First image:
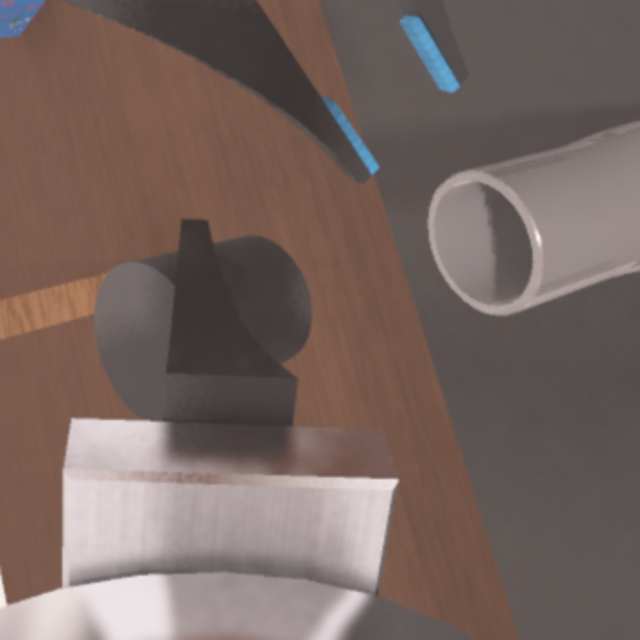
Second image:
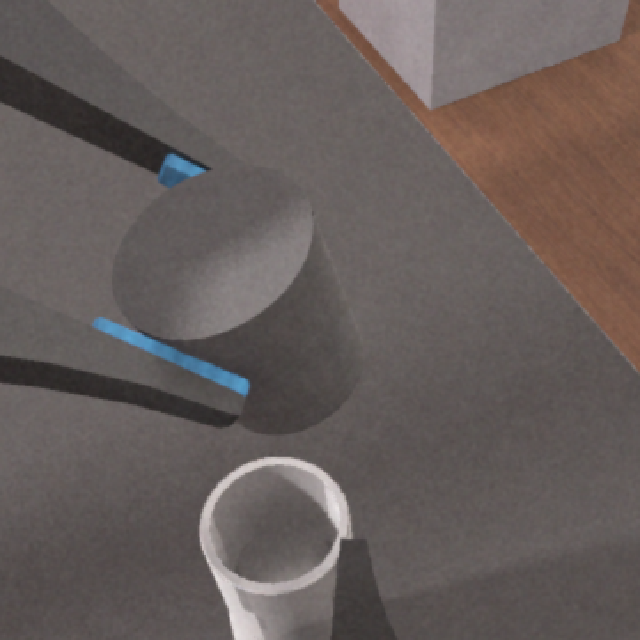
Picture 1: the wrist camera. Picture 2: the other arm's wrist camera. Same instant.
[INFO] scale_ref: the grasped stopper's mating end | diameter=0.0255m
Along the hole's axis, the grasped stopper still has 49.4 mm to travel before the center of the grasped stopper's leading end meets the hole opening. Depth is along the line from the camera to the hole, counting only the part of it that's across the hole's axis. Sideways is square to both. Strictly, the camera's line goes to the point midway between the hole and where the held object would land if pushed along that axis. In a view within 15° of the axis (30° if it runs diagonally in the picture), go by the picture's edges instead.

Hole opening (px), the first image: (480, 243)
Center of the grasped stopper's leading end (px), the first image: (261, 298)
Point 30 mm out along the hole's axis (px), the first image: (369, 277)
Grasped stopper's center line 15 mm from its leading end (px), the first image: (204, 320)
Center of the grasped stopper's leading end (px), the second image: (289, 365)
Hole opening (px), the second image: (274, 521)
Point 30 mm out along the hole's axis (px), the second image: (254, 444)
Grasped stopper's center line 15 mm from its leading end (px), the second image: (251, 309)
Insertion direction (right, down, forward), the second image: [0.04, 0.55, 0.83]
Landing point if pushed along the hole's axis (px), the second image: (313, 511)
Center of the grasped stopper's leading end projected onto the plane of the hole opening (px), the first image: (451, 241)
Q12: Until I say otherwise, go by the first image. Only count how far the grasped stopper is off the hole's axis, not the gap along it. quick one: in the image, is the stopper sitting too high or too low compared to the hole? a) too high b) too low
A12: a
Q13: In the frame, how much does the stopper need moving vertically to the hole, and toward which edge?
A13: 2.0 mm, toward the bottom edge
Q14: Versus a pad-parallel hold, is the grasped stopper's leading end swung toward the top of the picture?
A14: No
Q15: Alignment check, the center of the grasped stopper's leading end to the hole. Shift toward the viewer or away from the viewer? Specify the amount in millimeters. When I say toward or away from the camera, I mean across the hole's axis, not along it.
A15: Toward, 7.8 mm
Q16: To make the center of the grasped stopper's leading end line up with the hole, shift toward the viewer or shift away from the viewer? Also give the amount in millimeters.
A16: Toward, 7.8 mm
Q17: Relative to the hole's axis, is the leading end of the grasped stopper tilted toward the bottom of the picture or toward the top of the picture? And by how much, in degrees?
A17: Up, 4°
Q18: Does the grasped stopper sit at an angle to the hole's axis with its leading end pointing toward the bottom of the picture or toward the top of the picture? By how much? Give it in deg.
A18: Up, 4°
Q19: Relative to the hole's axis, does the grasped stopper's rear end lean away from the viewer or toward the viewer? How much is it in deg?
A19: Toward, 14°
